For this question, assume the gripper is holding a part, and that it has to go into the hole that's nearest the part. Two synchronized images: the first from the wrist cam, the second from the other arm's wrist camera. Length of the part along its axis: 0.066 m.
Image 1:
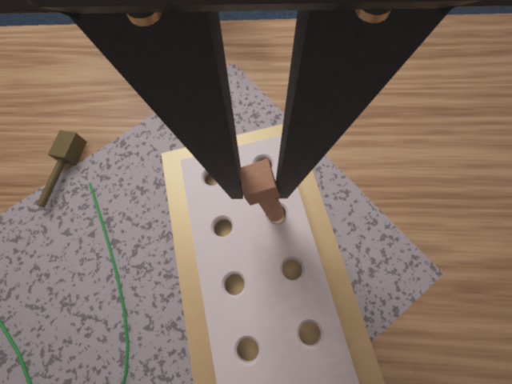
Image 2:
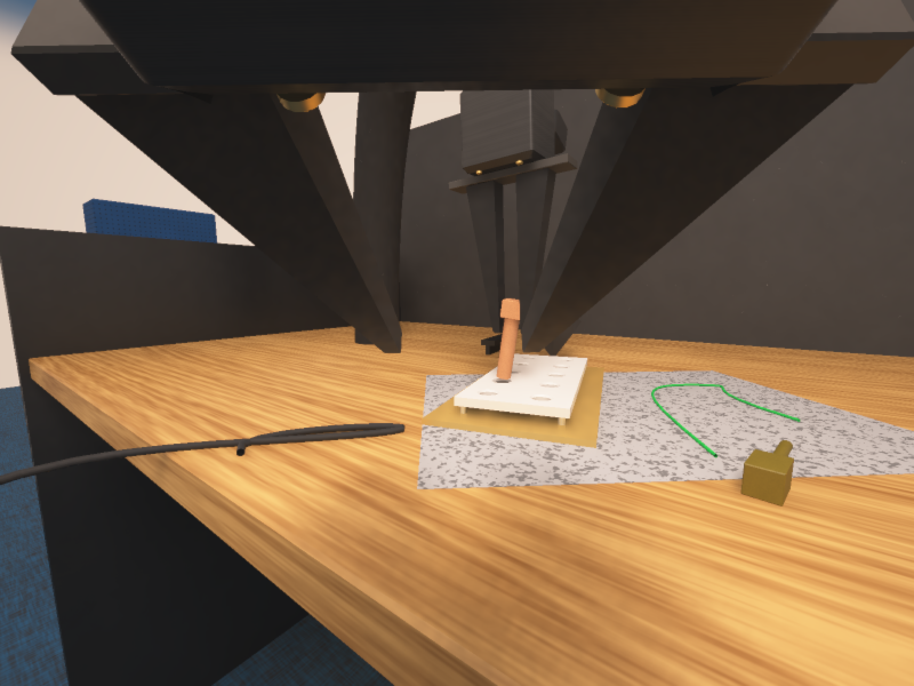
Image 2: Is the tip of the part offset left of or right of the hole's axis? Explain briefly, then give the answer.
Tip at [503, 377], hole at [501, 380]
Gap along the axis ≈ 3.2 mm
Pushed straight in, it lands at [503, 380]
Its miss has a component of 1.7 px right
Scale that way ≈ 1.19 px/mm
Offset = 1.7 / 1.19 = 1.4 mm
So: right
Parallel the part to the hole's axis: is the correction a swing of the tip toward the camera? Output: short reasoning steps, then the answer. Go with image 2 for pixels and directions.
If it were straight, the part would be seen about 77° from end-on
It's seen about 73° from end-on
Its tail end leans 77 - 73 = 4° toward the camera, so its tip points away from the camera
So: yes
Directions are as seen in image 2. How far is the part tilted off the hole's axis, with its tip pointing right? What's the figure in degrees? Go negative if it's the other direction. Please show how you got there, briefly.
Tip at [503, 377]
50 mm back along its center line: [512, 319]
If it were straight, that would be at [504, 318]
The difference has a component of 7.8 px right
At about 1.22 px/mm, that's 7.8 / 1.22 = 6.4 mm
Its tail end leans asin(6.4 / 50) = 7° that way, so its tip points left
So: -7
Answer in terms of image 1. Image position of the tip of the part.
[275, 213]
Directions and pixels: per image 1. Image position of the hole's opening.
[276, 213]
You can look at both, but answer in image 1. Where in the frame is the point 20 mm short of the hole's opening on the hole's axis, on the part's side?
[277, 204]
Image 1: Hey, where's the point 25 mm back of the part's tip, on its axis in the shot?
[269, 202]
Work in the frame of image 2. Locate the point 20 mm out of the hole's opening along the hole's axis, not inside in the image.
[502, 357]
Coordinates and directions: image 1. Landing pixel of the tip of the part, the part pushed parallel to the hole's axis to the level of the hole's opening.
[275, 214]
